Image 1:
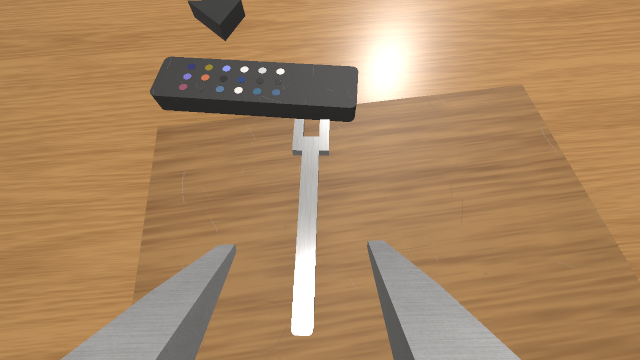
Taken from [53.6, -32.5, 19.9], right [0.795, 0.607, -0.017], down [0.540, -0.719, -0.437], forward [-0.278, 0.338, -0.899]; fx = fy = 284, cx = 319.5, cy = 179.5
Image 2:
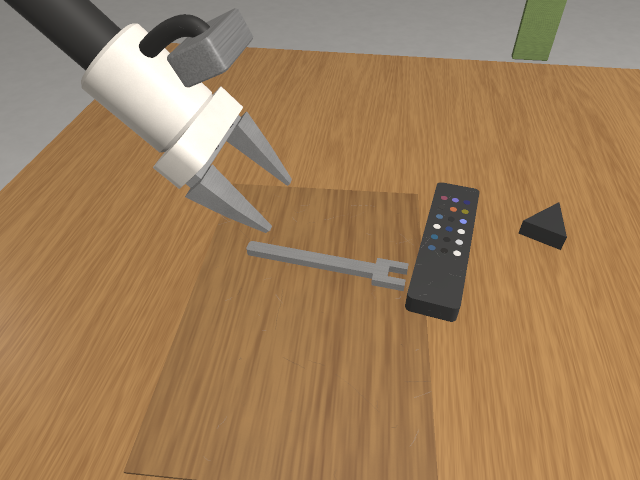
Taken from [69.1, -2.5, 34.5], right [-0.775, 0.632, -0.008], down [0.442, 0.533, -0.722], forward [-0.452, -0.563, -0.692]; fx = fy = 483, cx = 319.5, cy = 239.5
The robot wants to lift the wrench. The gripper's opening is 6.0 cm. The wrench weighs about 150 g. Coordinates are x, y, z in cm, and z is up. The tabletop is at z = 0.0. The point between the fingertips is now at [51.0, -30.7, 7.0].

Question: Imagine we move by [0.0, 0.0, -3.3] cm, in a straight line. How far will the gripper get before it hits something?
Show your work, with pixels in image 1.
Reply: Path of the gripper's tip: [301, 245] to [306, 259]
Height above the table: 7.0 cm to 3.6 cm
Nothing is in the way.
Answer: All the way

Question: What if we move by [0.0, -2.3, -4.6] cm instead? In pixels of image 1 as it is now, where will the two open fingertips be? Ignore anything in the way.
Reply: [229, 297] and [334, 295]

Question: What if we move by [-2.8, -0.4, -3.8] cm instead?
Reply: [215, 238] and [315, 235]
